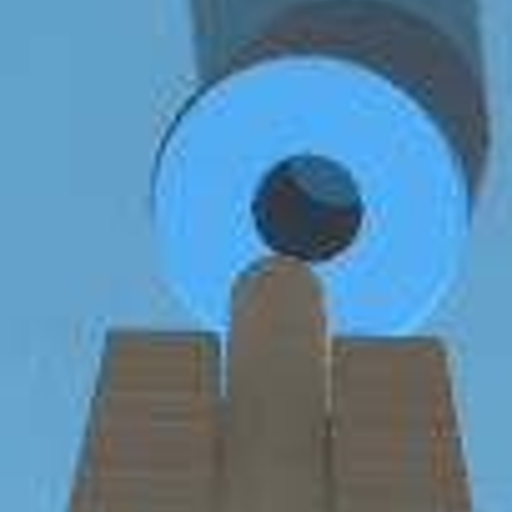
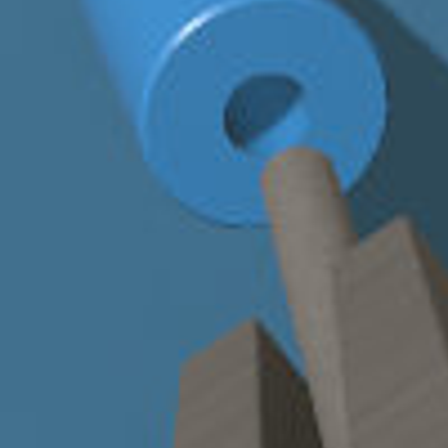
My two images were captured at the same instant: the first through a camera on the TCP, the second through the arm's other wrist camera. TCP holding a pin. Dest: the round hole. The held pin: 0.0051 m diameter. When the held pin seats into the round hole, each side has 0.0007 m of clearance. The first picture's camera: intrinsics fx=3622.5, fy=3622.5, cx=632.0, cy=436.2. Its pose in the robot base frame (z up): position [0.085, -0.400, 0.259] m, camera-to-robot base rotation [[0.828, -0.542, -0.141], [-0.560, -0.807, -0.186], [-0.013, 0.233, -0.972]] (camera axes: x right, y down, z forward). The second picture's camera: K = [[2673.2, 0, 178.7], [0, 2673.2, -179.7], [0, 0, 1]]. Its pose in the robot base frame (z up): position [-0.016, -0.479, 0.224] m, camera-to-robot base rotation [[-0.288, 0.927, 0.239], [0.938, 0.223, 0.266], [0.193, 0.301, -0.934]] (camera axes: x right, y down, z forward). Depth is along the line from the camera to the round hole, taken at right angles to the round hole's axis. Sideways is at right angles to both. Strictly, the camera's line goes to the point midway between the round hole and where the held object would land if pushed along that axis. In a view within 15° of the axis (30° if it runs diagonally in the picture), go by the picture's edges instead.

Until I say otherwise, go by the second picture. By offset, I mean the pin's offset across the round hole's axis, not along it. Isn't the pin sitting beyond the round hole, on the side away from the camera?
No
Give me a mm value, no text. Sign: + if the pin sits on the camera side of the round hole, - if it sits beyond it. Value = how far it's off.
2.4
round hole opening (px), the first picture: (307, 209)
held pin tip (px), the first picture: (277, 301)
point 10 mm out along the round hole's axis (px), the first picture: (289, 240)
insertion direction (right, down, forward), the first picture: [0.01, -0.23, 0.97]
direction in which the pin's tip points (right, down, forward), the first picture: [-0.09, -0.29, 0.95]
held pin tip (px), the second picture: (298, 181)
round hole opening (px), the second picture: (267, 114)
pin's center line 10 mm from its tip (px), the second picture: (318, 253)
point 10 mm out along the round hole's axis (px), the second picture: (300, 174)
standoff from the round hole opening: 15.0 mm
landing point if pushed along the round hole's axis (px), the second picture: (248, 90)
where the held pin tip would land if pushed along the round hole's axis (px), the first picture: (305, 249)
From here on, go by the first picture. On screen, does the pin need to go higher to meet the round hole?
Yes
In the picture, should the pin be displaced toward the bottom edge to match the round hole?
No
